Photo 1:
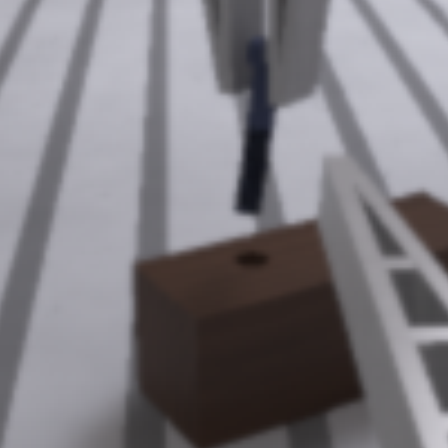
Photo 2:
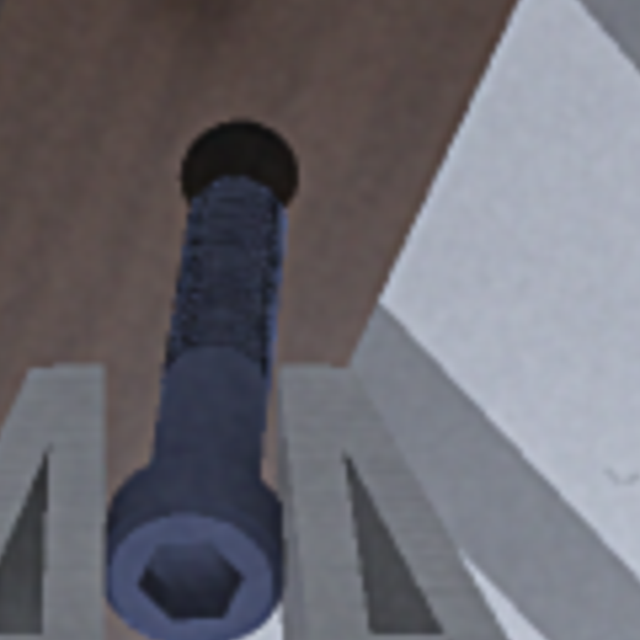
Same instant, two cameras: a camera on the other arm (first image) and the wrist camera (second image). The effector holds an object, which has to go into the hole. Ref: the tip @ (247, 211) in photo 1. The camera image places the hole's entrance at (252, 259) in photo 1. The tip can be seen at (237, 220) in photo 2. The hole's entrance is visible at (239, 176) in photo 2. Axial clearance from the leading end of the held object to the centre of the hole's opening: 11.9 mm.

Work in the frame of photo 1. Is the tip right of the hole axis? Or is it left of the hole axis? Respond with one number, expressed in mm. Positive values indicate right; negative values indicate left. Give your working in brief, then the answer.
Tip at (247, 211), hole at (252, 259)
Gap along the axis ≈ 11.9 mm
Pushed straight in, it lands at (247, 263)
Its miss has a component of 4.1 px left
Scale that way ≈ 4.75 px/mm
Offset = 4.1 / 4.75 = 0.9 mm
Final answer: -0.9
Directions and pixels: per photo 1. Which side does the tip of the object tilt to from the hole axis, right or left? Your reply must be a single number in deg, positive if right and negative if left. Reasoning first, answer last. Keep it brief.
Tip at (247, 211)
20 mm back along its center line: (261, 118)
If it were straight, that would be at (246, 118)
The difference has a component of 15.0 px right
At about 5.0 px/mm, that's 15.0 / 5.0 = 3.0 mm
Its tail end leans asin(3.0 / 20) = 9° that way, so its tip points left
Final answer: -9
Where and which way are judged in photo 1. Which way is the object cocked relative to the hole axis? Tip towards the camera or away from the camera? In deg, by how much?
towards, 2°
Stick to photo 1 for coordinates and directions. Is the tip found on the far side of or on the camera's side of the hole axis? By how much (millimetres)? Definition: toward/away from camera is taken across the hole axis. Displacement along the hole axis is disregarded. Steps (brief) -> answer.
Photo 1: tip at (247, 211), hole at (252, 259)
Photo 2: tip at (237, 220), hole at (239, 176)
Let g be the gap along the axis, d the offset away from photo 1's camera, and s the offset to the right in photo 1
s ≈ -0.9 mm
In photo 1 it looks 9.9 mm out along the axis: 0.9 g + 0.43 d = 9.9
In photo 2 it looks 2.5 mm out along the axis: 0.38 g + 0.78 d + 0.5 s = 2.5
Solving: g = 12.0 mm, d = -2.1 mm
Final answer: camera's side, 2.1 mm
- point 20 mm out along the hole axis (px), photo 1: (251, 170)
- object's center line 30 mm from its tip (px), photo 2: (199, 514)
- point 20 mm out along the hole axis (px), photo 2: (251, 310)
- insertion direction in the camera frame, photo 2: [0.00, -0.48, 0.88]
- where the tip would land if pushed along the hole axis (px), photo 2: (230, 144)
